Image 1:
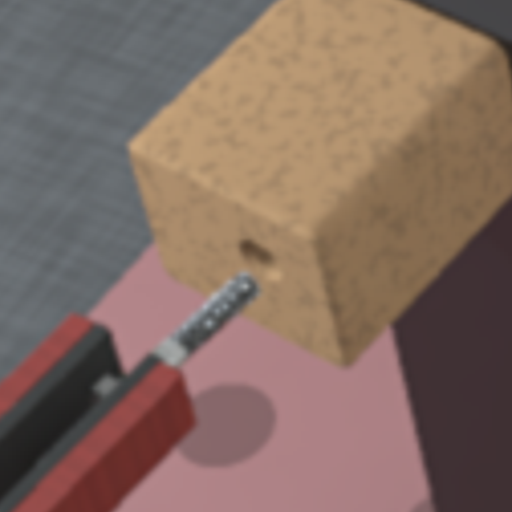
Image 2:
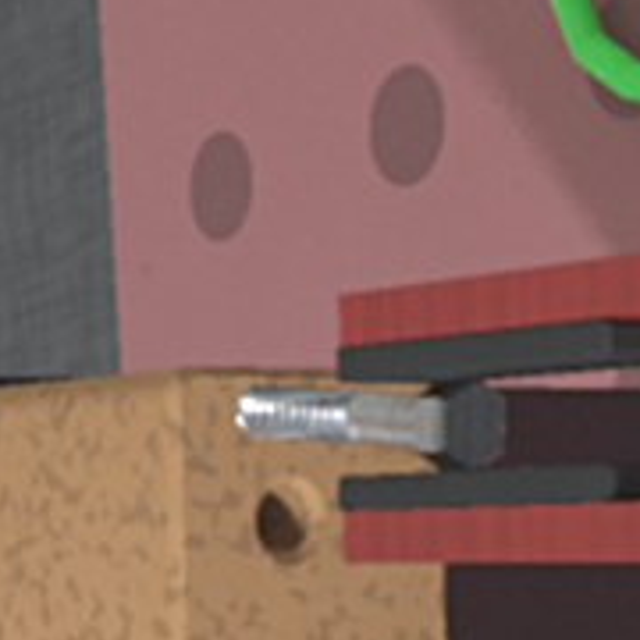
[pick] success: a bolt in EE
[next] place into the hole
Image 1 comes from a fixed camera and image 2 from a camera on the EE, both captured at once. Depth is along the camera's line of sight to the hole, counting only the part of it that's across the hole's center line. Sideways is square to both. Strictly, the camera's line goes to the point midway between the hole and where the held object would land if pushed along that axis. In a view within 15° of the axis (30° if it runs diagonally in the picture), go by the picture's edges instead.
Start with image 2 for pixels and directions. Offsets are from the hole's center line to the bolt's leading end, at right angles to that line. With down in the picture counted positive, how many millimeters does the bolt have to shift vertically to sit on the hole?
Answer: 9 mm

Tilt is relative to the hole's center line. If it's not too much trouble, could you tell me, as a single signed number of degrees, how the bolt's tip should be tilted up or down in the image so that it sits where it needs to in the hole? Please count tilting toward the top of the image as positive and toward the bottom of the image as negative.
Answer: -6°

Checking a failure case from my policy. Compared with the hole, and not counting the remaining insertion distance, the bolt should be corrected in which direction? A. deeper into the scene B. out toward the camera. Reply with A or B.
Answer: A

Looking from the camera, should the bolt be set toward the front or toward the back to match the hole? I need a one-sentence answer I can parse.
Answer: It should be set toward the back.
